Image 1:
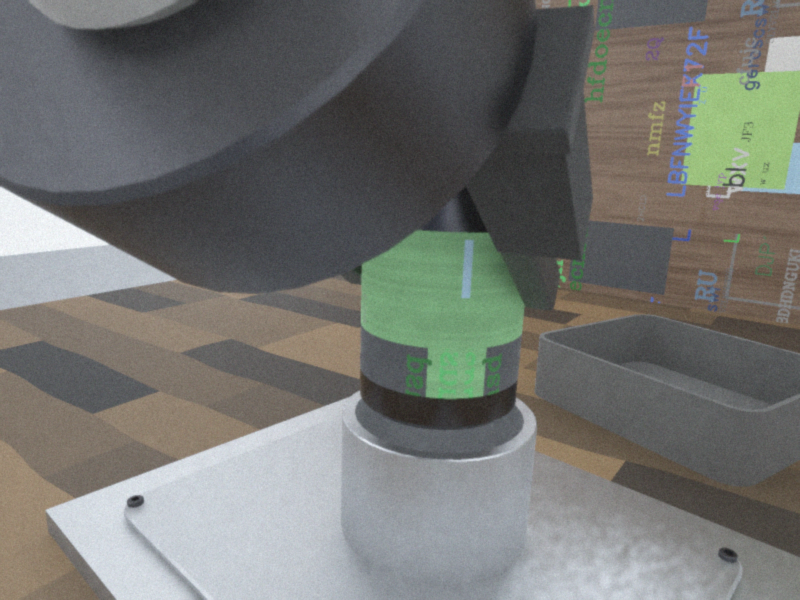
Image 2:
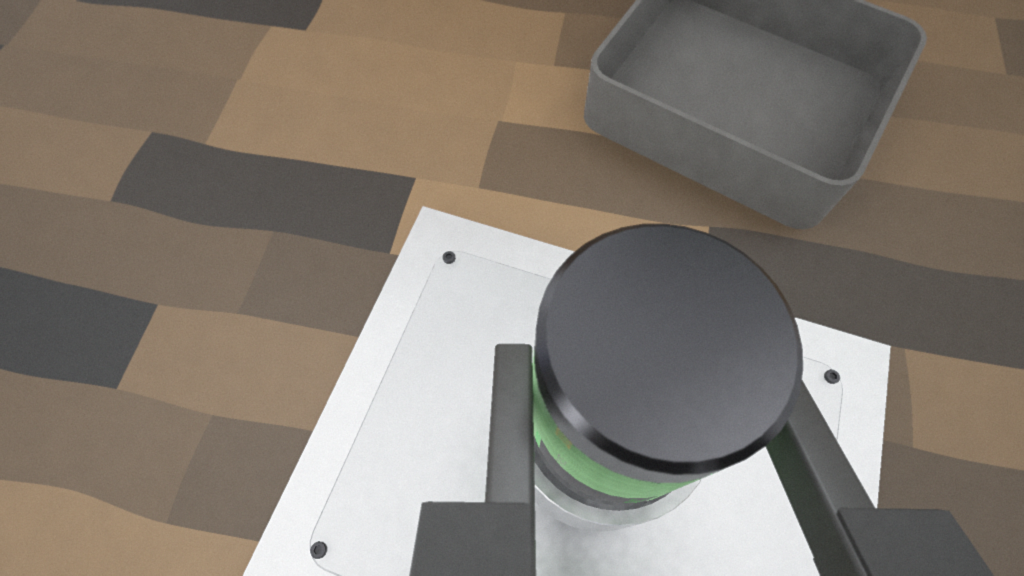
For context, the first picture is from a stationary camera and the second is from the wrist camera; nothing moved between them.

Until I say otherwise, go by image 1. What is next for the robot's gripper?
It's lined up and straight, so guide it straight in.
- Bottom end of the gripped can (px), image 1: [437, 397]
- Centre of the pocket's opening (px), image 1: [438, 411]
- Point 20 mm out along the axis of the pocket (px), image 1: [441, 356]
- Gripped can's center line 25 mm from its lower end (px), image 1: [440, 326]
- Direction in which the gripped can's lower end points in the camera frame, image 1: [-0.03, 0.97, 0.24]
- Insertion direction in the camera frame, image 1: [-0.03, 0.97, 0.24]
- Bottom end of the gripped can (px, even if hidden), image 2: [613, 416]
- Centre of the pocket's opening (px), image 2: [611, 415]
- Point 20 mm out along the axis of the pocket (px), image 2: [621, 399]
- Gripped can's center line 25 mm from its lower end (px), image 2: [627, 396]
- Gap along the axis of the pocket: 5.8 mm
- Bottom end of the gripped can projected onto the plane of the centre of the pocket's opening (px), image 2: [610, 420]
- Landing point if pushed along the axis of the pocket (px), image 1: [436, 413]
